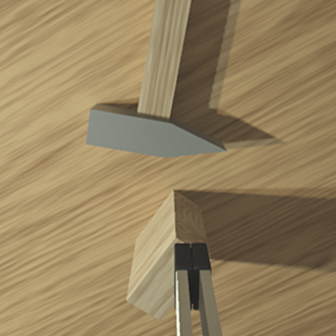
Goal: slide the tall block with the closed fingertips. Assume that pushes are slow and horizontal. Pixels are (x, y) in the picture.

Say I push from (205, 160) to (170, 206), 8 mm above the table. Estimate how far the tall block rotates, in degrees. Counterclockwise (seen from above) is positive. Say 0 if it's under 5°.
21
